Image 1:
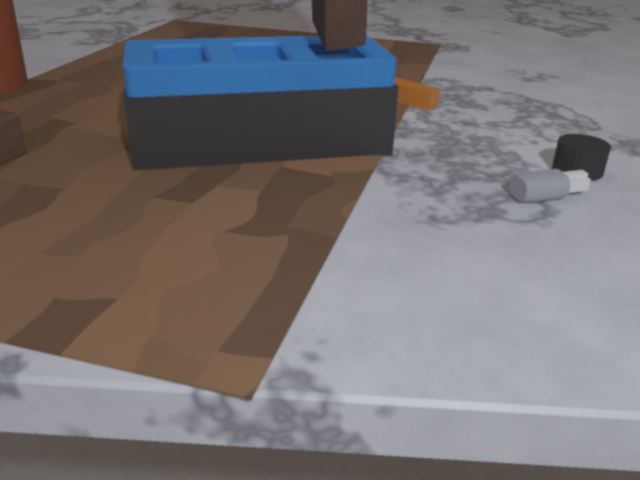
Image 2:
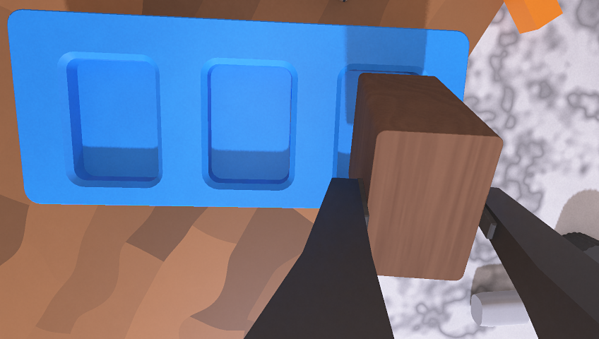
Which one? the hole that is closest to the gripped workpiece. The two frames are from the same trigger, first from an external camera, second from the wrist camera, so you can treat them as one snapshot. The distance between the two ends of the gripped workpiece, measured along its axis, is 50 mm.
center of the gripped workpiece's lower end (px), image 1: (338, 32)
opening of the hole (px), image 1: (336, 48)
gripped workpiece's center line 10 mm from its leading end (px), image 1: (338, 17)
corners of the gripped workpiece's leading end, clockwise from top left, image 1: (311, 19), (350, 14), (366, 45), (325, 51)
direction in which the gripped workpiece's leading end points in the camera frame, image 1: [0.02, 0.68, 0.73]
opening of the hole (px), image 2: (380, 130)
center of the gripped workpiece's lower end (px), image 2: (390, 130)
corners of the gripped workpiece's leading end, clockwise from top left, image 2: (358, 72), (439, 76), (417, 181), (347, 177)
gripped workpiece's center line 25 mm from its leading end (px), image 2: (403, 162)
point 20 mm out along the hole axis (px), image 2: (397, 137)
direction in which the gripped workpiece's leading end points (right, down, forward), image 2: [0.06, -0.45, 0.89]
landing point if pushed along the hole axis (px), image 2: (382, 127)
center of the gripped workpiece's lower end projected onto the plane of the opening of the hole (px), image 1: (337, 48)
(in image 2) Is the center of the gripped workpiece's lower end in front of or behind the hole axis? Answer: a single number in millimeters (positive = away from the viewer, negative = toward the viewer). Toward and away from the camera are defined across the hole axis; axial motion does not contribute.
0
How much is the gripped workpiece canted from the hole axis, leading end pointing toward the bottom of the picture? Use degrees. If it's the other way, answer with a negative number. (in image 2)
-17
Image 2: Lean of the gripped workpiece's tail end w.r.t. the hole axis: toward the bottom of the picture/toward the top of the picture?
down
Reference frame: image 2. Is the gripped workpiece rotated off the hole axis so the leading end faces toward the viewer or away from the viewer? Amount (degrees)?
1° away
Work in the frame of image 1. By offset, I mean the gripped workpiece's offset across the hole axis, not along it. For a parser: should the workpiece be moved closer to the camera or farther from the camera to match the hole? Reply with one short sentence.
It should be moved closer to the camera.
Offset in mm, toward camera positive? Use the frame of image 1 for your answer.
-1 mm
